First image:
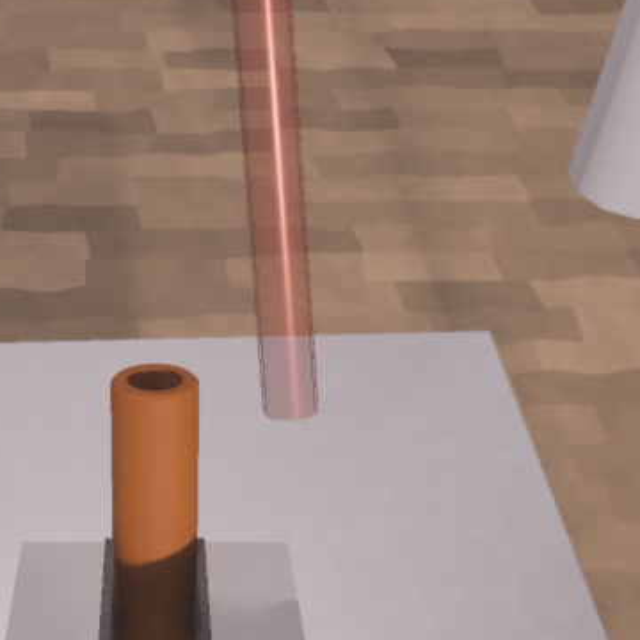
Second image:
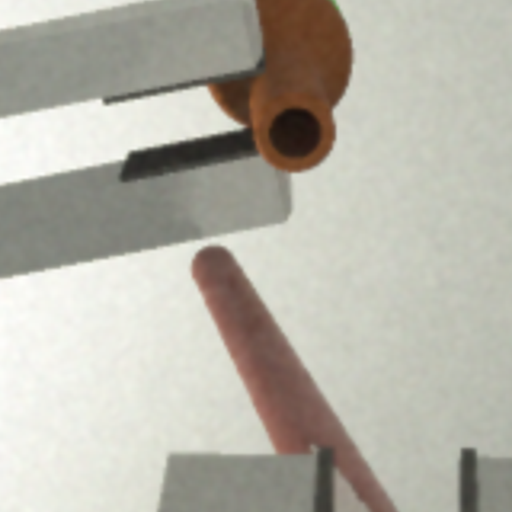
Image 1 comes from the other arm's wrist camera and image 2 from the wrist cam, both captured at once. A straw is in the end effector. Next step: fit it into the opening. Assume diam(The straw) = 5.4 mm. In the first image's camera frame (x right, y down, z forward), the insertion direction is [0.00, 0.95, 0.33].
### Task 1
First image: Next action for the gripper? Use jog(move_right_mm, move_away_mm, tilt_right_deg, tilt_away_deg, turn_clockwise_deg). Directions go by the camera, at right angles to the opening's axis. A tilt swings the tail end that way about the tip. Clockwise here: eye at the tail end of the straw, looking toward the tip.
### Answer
jog(-14.0, 11.7, 6, -5, 0)
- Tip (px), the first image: (290, 410)
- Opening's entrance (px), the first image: (154, 379)
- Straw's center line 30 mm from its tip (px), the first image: (268, 103)
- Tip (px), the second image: (213, 267)
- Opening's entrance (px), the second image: (295, 133)
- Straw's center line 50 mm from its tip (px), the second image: (255, 342)
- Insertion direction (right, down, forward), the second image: [-0.11, -0.13, 0.98]
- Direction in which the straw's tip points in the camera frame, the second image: [-0.18, -0.02, 0.98]
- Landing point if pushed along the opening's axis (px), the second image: (213, 263)
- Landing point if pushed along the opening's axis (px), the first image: (290, 429)
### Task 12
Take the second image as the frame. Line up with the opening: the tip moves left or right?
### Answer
Right
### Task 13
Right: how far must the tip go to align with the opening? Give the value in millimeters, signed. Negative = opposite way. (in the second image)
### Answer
9.8
